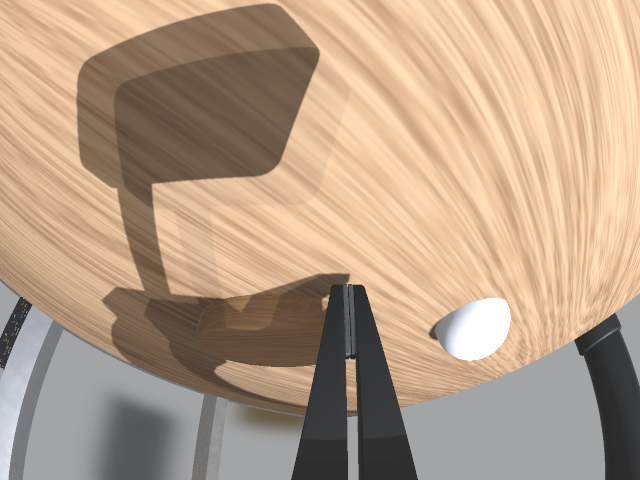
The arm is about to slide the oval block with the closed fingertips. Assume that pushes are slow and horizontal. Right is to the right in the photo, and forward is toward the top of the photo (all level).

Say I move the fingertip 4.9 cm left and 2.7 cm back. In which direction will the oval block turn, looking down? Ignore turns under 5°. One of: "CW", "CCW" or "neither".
CCW

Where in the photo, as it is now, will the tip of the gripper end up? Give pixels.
[245, 315]

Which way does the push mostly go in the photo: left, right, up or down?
left

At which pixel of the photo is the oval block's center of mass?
[269, 336]

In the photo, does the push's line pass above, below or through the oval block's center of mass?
Above it
